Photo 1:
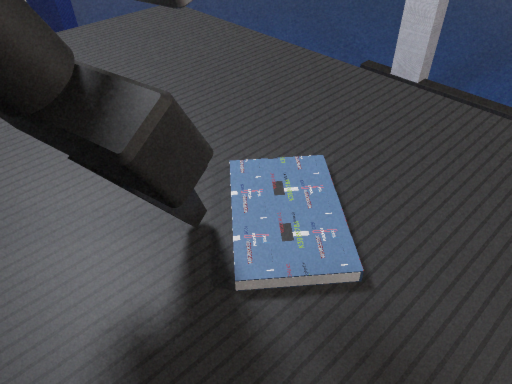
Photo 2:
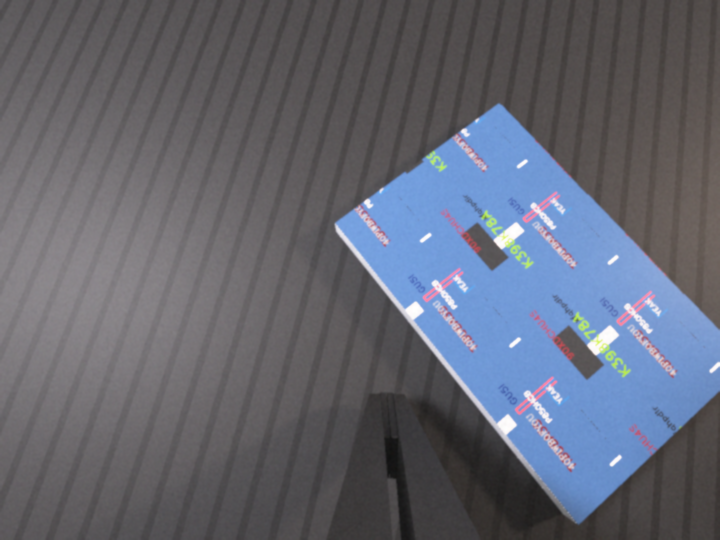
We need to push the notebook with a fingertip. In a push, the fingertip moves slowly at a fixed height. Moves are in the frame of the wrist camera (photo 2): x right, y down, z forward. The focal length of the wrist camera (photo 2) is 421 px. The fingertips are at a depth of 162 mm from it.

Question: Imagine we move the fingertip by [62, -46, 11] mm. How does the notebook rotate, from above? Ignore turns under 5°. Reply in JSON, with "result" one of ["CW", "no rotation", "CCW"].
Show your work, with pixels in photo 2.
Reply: The push goes from [385, 410] to [534, 289].
In photo 2, it goes mostly right.
The center of mass is at [528, 292].
The push's line passes through the center of mass.
Pushing right, through the center of mass, slides it with almost no turn.
Answer: {"result": "no rotation"}
